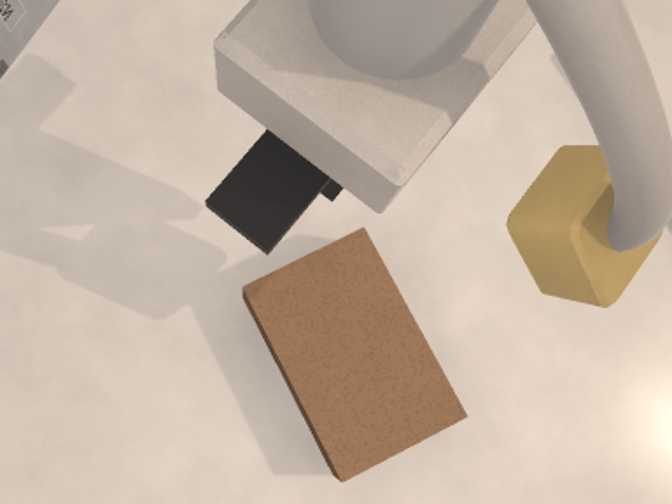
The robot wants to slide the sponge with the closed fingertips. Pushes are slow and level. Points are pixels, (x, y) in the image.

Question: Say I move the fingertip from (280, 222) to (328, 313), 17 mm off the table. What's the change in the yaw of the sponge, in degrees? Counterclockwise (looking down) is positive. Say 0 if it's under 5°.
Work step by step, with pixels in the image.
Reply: In the image, it goes mostly down.
The center of mass is at (348, 353).
The push's line passes through the center of mass.
Pushing down, through the center of mass, slides it with almost no turn.
Answer: 0
